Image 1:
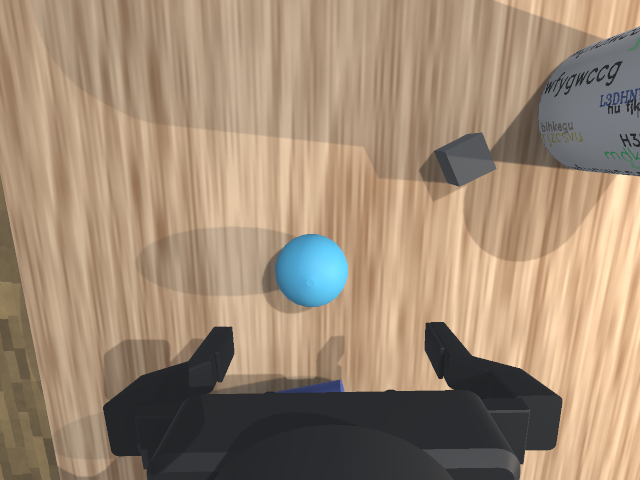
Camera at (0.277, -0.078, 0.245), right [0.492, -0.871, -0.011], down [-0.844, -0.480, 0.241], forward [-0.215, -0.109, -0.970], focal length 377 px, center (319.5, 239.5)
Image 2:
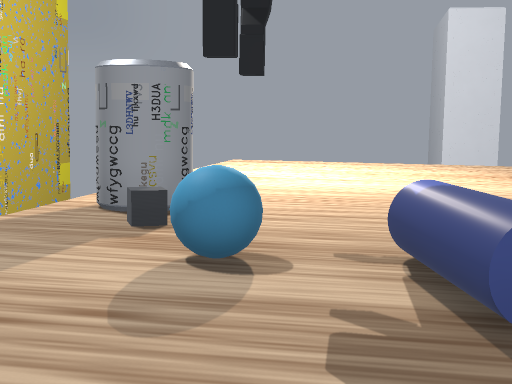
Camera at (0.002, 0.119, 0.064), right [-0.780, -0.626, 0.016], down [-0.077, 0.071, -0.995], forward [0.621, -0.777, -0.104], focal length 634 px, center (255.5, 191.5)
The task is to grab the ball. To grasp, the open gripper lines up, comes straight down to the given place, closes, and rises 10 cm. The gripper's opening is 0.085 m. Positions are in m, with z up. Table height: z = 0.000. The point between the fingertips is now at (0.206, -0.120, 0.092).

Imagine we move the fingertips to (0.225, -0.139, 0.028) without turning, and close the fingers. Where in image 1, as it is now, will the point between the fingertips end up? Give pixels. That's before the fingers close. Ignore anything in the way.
(368, 274)

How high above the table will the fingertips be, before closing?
0.028 m

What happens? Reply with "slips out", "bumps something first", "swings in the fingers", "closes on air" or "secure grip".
bumps something first

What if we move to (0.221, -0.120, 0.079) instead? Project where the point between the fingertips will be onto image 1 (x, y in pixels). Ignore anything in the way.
(344, 299)

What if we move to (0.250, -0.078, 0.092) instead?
(291, 206)

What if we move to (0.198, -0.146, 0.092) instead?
(368, 377)

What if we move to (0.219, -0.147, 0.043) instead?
(379, 299)

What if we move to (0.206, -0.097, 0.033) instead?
(292, 270)

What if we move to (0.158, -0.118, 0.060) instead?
(281, 376)

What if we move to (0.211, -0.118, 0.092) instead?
(328, 326)

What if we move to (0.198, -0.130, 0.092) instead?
(338, 361)
